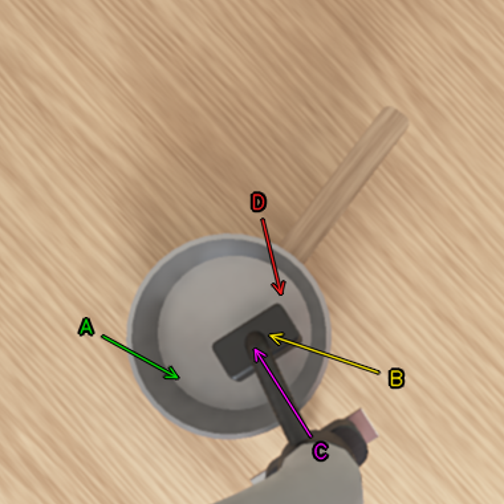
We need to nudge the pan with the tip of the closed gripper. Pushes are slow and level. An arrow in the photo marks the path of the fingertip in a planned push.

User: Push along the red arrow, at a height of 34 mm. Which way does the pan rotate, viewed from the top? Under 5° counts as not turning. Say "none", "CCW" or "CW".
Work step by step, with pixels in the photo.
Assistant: The push goes from [262, 219] to [280, 293].
In the photo, it goes mostly down.
The center of mass is at [239, 325].
The push's line passes right of the center of mass.
Pushing down, right of the center of mass, turns it clockwise.
Answer: CW
